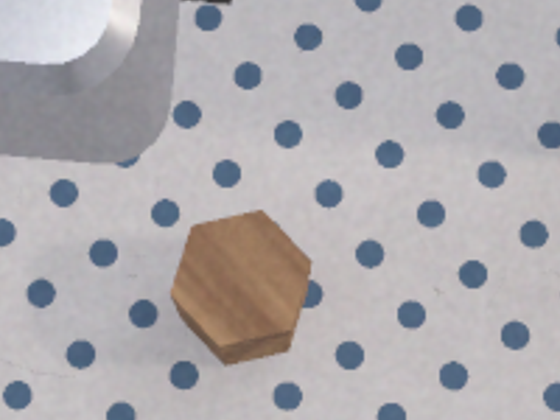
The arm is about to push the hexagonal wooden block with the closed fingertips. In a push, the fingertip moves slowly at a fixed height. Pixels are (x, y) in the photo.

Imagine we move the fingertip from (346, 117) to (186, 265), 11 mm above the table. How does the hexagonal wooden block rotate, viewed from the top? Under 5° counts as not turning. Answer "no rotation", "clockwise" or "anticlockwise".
anticlockwise
